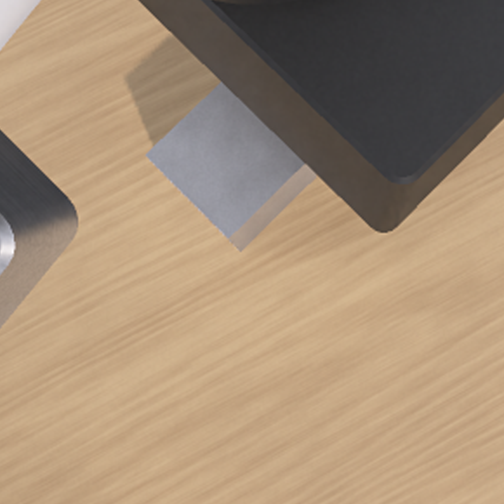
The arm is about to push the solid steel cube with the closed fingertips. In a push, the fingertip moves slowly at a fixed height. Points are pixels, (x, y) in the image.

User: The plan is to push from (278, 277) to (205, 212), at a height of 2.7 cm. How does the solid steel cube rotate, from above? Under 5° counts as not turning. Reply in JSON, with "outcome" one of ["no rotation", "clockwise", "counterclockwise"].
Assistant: {"outcome": "clockwise"}
